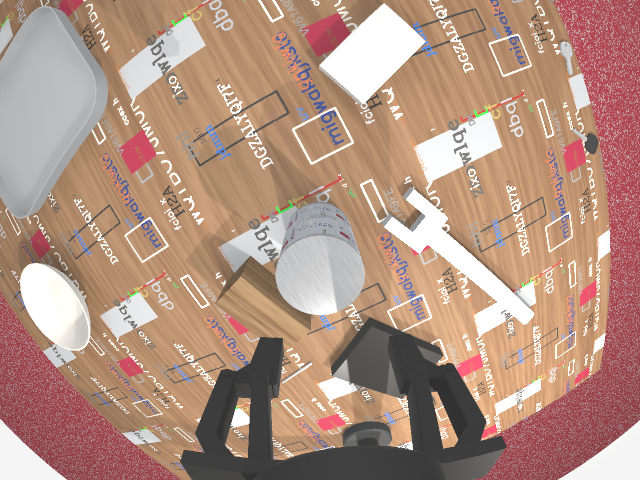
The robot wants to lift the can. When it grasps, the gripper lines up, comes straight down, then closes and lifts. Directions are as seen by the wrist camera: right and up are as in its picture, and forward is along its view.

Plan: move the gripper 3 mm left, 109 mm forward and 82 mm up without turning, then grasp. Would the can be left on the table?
Yes
